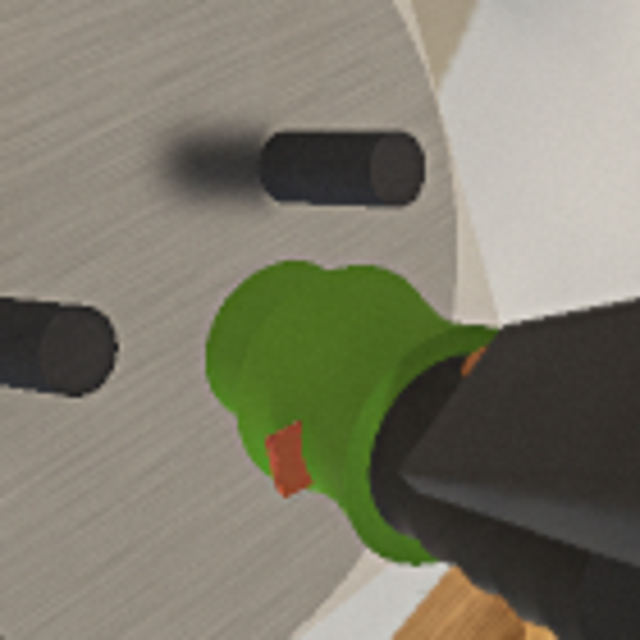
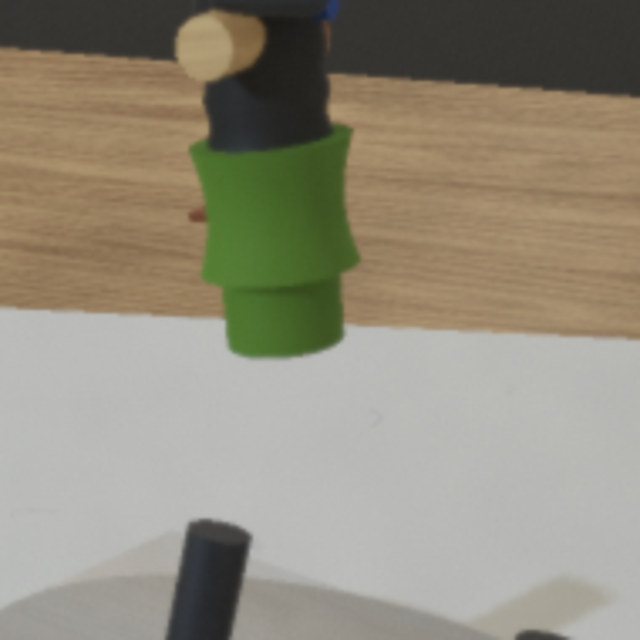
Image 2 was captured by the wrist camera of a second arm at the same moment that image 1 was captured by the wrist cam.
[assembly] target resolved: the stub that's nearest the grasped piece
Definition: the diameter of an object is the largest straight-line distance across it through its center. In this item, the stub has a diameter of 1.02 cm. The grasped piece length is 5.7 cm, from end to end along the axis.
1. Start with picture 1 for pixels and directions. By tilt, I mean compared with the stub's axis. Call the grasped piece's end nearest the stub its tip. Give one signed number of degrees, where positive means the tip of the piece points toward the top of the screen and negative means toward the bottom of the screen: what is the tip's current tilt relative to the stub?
15

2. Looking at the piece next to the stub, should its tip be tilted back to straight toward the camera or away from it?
Its tip should be tilted back toward the camera.

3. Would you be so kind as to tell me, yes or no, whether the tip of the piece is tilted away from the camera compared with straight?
Yes

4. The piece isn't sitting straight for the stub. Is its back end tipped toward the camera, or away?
Toward

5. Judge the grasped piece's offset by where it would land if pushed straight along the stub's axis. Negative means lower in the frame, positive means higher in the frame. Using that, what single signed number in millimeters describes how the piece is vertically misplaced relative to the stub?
+3.7 mm

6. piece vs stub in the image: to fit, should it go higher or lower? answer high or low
low

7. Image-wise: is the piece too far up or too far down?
Too far up

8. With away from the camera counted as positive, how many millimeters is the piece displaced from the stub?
1.8 mm
